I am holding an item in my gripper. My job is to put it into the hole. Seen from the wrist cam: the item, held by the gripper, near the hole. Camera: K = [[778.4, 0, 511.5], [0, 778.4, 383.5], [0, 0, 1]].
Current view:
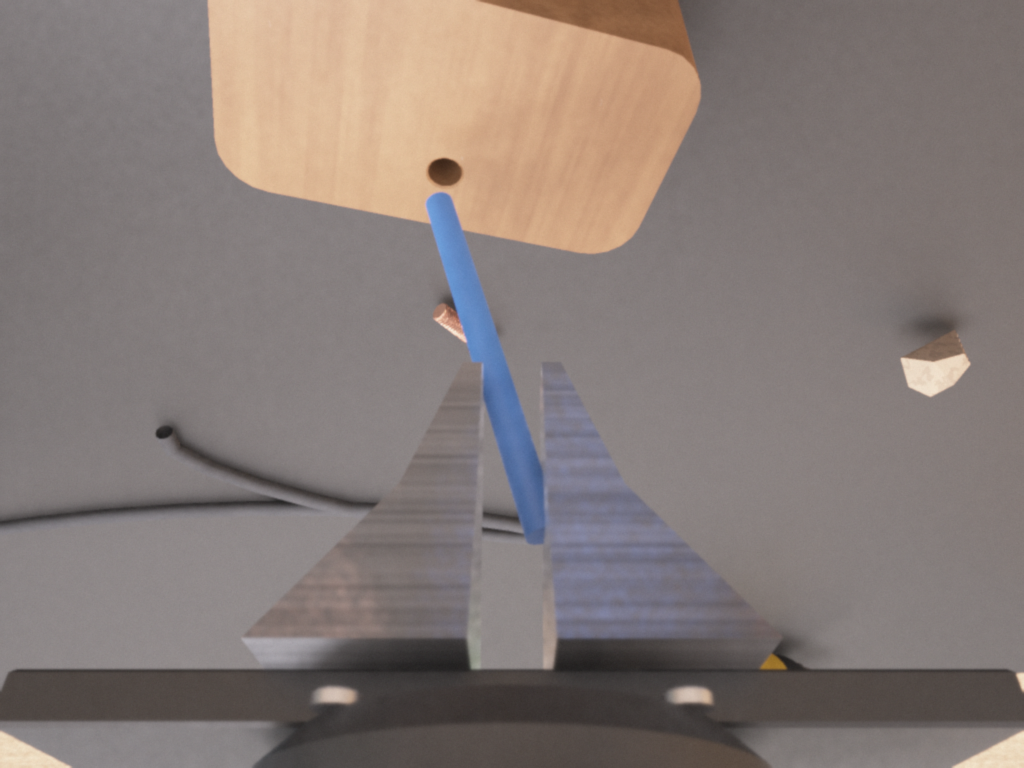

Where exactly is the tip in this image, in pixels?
(439, 203)

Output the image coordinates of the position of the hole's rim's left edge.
(427, 171)

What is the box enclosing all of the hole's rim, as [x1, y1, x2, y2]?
[427, 159, 461, 187]

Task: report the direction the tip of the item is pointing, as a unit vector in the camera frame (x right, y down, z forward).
[-0.26, -0.77, 0.58]

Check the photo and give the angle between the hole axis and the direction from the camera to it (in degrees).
37°

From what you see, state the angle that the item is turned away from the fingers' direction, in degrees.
15°

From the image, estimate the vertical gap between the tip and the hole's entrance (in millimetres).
14.2 mm

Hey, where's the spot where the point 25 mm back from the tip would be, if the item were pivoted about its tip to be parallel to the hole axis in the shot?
(430, 298)

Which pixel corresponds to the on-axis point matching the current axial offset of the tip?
(441, 219)

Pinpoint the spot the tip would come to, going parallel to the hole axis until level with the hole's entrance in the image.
(443, 157)

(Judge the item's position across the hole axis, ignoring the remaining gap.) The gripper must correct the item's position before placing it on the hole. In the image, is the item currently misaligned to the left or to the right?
To the left

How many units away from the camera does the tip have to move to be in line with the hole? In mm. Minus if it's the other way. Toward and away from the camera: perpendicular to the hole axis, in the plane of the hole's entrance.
3.9

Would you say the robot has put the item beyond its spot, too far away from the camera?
No

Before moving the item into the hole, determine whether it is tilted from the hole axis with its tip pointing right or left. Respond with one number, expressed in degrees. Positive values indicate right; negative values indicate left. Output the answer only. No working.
-15

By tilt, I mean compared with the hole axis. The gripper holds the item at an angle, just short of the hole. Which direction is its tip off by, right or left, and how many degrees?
Left, 15 degrees
